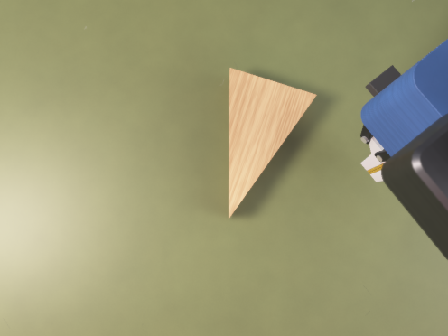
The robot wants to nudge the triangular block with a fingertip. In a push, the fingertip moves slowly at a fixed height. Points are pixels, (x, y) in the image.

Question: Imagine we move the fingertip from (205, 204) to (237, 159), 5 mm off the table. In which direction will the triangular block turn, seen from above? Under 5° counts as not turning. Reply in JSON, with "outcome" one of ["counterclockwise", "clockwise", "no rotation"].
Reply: {"outcome": "counterclockwise"}
